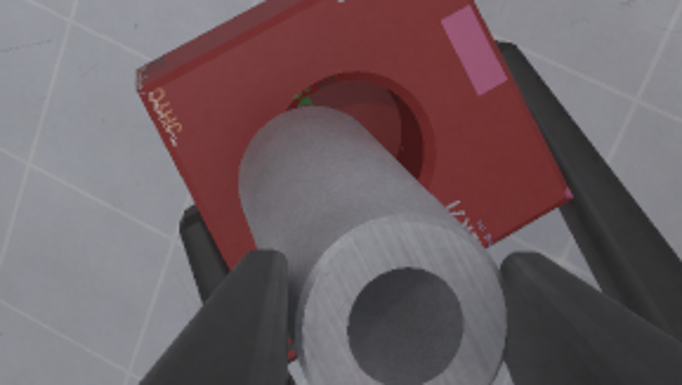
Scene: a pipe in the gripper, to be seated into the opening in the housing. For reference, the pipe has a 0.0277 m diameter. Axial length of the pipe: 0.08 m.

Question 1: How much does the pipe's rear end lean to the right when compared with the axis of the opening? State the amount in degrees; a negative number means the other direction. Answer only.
0
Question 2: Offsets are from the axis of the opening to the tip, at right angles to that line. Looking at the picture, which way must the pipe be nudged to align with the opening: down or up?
Up
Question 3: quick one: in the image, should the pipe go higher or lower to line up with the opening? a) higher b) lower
a
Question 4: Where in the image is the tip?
(311, 180)
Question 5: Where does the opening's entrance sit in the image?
(354, 155)
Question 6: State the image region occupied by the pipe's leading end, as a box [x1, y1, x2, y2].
[238, 106, 383, 253]
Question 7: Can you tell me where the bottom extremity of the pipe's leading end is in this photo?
(311, 254)
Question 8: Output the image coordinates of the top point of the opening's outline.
(354, 81)
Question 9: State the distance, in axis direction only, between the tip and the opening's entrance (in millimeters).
9.4
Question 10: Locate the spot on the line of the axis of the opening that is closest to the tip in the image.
(363, 166)
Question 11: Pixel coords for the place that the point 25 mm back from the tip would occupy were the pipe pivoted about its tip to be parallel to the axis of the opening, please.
(333, 214)
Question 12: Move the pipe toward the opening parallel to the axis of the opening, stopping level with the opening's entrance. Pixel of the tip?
(304, 169)
